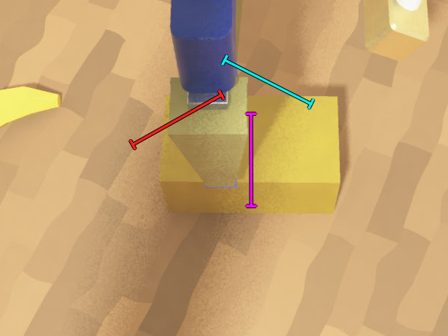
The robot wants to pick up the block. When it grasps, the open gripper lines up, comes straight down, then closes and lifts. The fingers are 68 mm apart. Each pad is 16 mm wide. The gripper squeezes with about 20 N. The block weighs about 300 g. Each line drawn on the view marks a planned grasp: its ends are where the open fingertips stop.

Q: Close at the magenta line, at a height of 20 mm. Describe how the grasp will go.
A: It's held firmly, and lifts cleanly.
